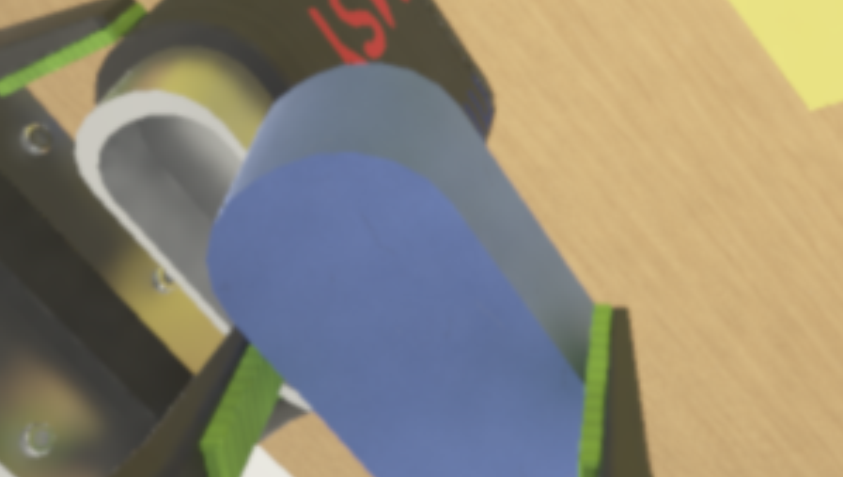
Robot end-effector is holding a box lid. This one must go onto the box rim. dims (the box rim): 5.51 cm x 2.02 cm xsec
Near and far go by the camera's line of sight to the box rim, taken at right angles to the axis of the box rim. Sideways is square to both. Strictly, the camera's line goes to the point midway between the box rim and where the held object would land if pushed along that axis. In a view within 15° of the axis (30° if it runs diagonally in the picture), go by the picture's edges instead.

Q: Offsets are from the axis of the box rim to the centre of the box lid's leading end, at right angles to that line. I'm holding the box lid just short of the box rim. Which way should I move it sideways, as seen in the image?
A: Left.
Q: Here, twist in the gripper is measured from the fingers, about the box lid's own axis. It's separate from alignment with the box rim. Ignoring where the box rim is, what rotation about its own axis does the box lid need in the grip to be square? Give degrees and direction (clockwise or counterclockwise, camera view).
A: 30° clockwise
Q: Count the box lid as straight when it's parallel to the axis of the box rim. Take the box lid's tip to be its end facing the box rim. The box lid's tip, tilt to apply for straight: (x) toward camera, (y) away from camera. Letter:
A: x
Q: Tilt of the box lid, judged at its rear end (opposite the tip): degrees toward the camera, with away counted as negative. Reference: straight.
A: 5°
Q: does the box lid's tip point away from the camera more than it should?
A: yes
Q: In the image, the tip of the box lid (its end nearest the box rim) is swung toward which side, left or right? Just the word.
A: left
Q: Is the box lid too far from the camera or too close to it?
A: Too close to the camera, by 11 mm.
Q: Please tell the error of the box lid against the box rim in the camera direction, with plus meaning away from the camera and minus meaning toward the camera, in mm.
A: -11 mm
